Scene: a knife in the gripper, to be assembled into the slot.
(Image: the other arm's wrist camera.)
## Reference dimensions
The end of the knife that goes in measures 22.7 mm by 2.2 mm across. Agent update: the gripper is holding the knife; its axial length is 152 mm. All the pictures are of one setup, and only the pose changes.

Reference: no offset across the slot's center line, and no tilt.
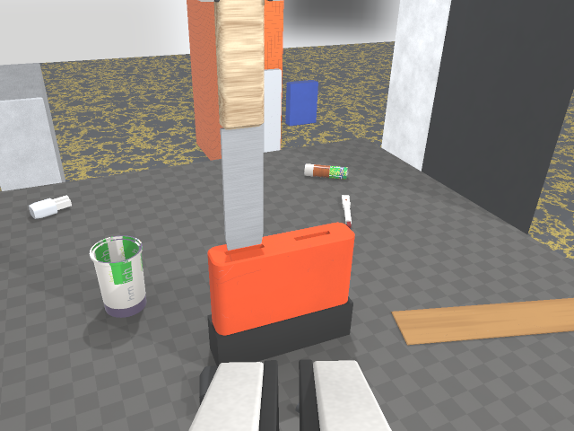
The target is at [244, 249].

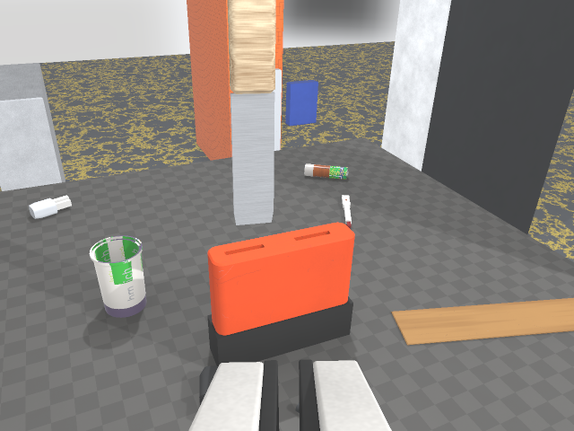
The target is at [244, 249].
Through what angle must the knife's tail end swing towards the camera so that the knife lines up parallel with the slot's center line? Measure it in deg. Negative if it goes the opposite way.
5
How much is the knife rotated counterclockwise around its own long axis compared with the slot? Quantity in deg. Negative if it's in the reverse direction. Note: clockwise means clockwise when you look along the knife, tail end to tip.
-9
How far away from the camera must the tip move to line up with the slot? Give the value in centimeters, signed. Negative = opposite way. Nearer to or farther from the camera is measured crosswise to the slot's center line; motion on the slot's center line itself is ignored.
0.08
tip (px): [253, 223]
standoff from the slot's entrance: 1.83 cm

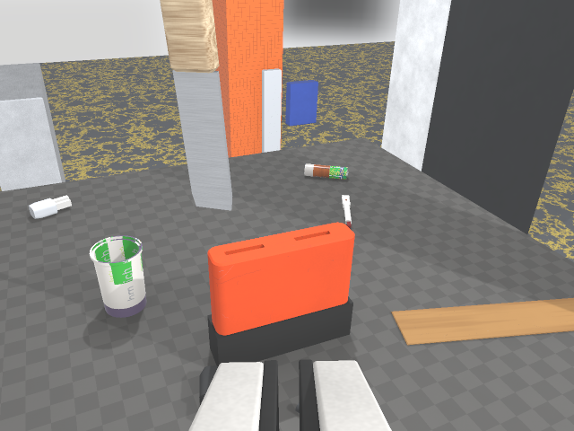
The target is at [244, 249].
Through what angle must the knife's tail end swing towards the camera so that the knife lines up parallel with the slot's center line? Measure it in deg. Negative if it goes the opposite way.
-1
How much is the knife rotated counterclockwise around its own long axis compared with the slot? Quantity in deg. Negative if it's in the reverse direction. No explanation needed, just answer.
-40
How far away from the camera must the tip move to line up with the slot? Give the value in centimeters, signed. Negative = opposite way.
0.65
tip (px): [213, 207]
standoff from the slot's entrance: 3.23 cm
